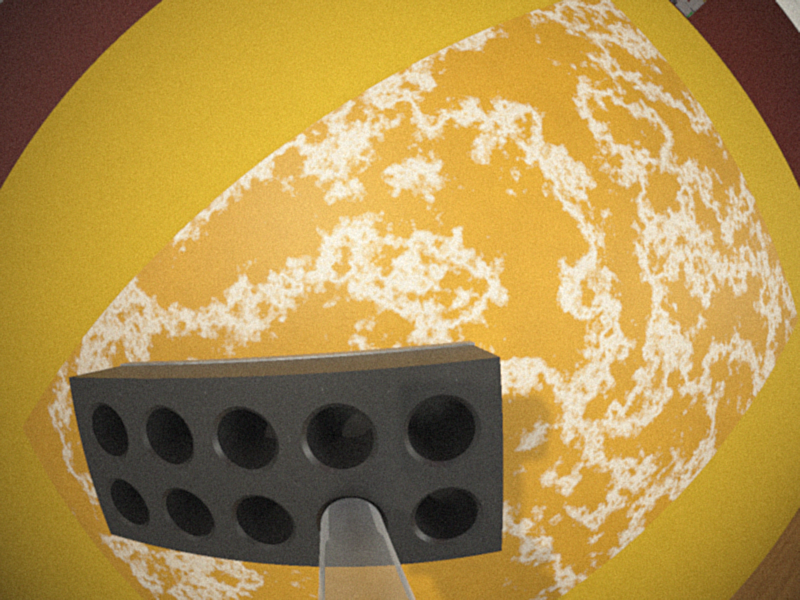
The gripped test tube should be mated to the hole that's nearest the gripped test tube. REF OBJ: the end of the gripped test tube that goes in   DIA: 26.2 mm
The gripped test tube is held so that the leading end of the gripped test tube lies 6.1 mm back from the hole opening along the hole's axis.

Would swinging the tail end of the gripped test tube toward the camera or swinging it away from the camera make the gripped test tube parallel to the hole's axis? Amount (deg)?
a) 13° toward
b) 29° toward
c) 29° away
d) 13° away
d
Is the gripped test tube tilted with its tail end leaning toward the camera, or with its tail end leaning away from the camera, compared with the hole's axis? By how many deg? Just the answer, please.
Toward, 13°
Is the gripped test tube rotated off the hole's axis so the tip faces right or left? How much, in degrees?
Left, 7°
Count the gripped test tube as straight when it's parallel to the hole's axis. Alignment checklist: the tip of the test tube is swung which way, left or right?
left
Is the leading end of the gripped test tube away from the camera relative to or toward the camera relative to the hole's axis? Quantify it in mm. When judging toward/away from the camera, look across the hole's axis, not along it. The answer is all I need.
Toward, 4.5 mm
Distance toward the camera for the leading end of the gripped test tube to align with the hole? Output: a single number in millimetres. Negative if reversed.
-4.5
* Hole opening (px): x=352, y=525
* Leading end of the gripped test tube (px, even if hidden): x=351, y=524
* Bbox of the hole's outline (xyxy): [320, 499, 384, 548]
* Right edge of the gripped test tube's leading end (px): x=378, y=527
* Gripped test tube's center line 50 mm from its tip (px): x=362, y=582
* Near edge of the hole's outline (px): x=356, y=499
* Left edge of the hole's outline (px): x=320, y=519
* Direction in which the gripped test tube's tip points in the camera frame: [-0.19, 0.20, 0.96]
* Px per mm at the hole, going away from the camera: 1.7
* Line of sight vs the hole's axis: 35°
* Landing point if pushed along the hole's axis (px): x=352, y=517
